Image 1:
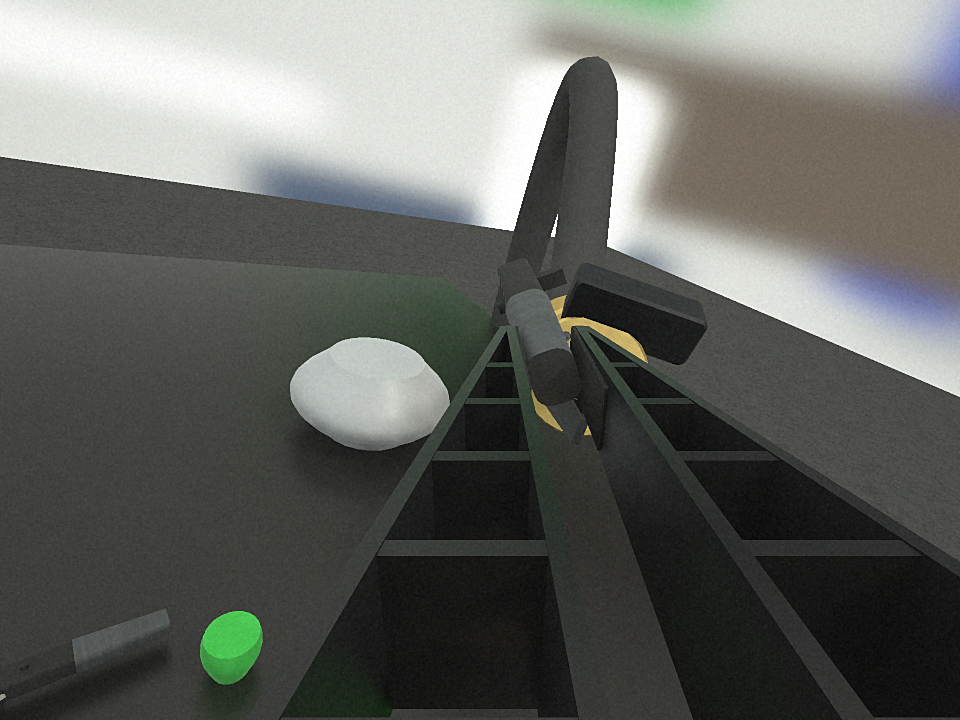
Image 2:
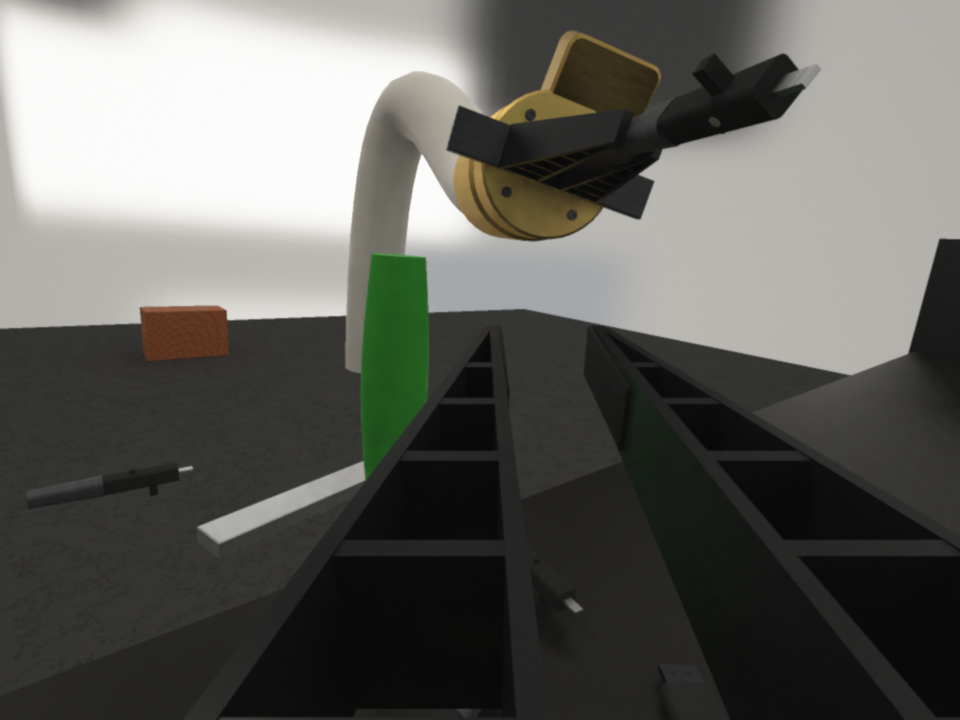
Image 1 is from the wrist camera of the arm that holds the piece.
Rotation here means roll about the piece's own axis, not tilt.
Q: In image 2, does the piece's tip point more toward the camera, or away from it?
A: Toward
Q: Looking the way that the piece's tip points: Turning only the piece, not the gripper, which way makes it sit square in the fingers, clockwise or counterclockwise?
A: Clockwise
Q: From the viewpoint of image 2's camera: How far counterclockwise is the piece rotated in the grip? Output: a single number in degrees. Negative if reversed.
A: -20
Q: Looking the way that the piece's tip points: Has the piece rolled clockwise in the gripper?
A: No
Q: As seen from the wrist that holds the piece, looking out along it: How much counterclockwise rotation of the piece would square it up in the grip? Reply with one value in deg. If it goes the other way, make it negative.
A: -20
